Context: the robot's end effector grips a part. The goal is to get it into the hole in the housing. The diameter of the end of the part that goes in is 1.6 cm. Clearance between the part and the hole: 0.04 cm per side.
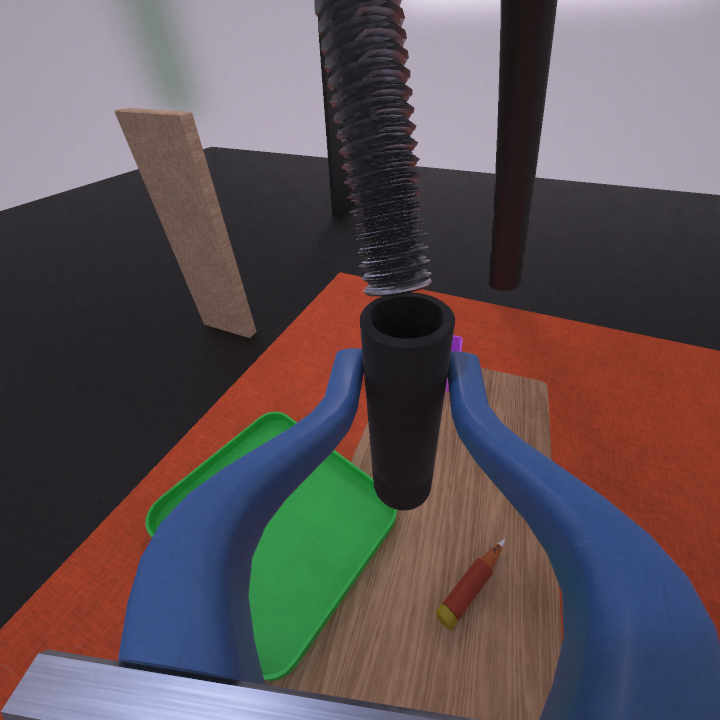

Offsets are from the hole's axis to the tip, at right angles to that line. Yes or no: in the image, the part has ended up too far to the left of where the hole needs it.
Yes
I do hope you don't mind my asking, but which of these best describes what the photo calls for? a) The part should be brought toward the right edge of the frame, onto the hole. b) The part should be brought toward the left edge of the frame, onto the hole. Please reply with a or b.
a
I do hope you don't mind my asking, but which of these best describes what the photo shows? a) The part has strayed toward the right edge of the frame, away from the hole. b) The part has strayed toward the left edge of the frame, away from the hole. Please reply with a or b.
b
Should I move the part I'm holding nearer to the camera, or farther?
I should move it nearer.
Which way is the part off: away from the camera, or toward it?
away
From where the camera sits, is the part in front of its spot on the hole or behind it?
behind
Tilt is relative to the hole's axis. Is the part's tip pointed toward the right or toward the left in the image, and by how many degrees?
Toward the right, 9°
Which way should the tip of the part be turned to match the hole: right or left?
Left
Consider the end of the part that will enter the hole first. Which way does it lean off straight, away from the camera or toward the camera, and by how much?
Toward the camera, 21°
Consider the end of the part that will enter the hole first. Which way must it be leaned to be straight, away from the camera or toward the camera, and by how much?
Away from the camera, 21°
